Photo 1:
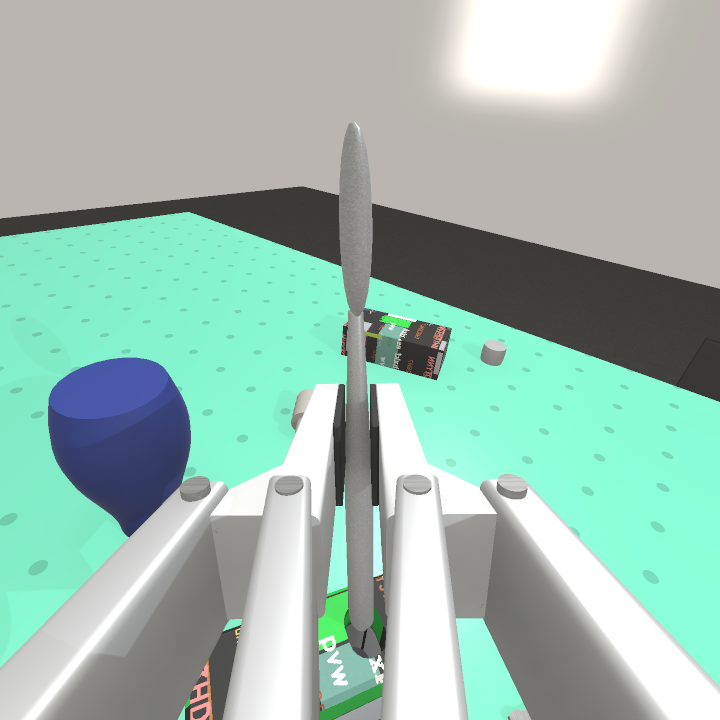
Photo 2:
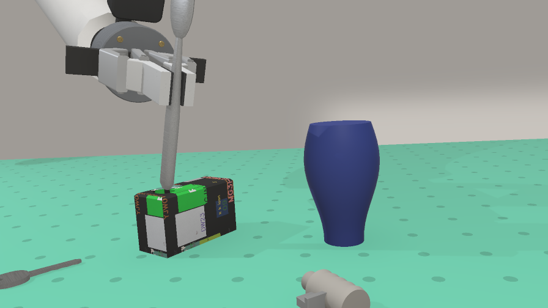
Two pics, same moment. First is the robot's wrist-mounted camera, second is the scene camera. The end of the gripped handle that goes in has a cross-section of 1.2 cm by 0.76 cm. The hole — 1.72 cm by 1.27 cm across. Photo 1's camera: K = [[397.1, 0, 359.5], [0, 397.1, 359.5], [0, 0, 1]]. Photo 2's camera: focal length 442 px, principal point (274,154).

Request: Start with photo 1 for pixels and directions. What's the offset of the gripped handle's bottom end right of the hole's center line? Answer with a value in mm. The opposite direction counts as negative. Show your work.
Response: Bottom at (360,620), hole at (365,628)
Gap along the axis ≈ 2.3 mm
Pushed straight in, it lands at (360,624)
Its miss has a component of 5.7 px left
Scale that way ≈ 3.01 px/mm
Offset = 5.7 / 3.01 = 1.9 mm
So: -1.9
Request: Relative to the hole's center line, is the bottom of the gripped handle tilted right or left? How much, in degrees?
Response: Right, 8 degrees
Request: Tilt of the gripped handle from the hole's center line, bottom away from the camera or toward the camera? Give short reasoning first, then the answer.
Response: If it were straight, the gripped handle would be seen about 25° from end-on
It's seen about 38° from end-on
Its upper end leans 38 - 25 = 13° away from the camera, so its bottom points toward the camera
So: Toward
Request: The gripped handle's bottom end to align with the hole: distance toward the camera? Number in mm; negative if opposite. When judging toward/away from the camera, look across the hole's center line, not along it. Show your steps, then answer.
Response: Photo 1: bottom at (360,620), hole at (365,628)
Photo 2: bottom at (166,188), hole at (163,191)
Let g be the gap along the axis, d the offset away from photo 1's camera, and s the offset to the right in photo 1
s ≈ -1.9 mm
In photo 1 it looks 1.8 mm out along the axis: 0.41 g + 0.91 d + 0.01 s = 1.8
In photo 2 it looks 2.1 mm out along the axis: 0.98 g - 0.2 d - 0.02 s = 2.1
Solving: g = 2.3 mm, d = 1.0 mm
So: 1.0
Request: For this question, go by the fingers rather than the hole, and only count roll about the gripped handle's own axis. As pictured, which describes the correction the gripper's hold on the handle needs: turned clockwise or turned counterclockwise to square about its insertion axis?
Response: It needs to be turned clockwise.
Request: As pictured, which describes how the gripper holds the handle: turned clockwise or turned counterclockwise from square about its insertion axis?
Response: It's held turned counterclockwise from square.
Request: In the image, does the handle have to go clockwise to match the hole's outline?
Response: No.
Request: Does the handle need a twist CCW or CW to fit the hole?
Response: It needs an 11° twist CCW.
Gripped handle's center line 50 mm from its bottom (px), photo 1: (358,496)
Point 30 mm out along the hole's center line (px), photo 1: (374,580)
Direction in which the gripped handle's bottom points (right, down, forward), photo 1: [0.01, 0.95, 0.33]
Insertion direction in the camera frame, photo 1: [-0.09, 0.84, 0.54]
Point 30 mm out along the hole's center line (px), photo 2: (159,149)
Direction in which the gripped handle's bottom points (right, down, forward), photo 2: [-0.15, 0.95, 0.28]
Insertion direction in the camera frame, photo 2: [0.05, 0.99, 0.14]
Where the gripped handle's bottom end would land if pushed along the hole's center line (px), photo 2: (166,191)
